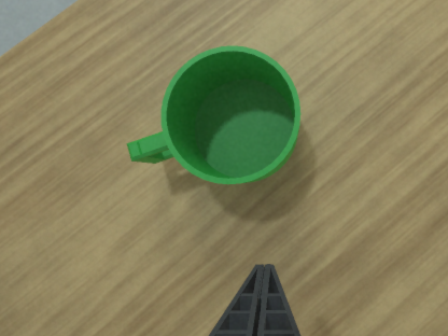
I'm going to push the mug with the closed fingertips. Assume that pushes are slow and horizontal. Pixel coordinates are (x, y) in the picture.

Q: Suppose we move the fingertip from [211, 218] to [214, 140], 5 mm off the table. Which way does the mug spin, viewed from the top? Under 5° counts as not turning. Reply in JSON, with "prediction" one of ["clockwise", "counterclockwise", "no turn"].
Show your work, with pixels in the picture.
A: In the picture, it goes mostly up.
The center of mass is at [232, 125]. Projected to the push's height, it's at [237, 130].
The push's line passes left of the center of mass.
Pushing up, left of the center of mass, turns it clockwise.
Answer: {"prediction": "clockwise"}
